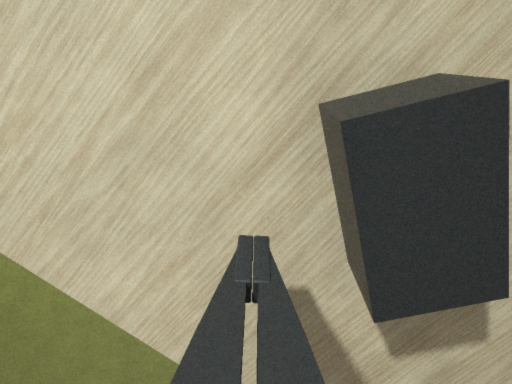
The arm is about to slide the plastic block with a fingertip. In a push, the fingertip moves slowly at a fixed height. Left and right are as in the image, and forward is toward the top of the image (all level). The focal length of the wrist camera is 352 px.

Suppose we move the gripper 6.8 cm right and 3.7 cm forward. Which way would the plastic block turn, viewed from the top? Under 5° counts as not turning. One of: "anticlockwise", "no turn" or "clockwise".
clockwise

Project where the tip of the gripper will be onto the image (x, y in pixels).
[449, 151]

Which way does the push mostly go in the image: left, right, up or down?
right
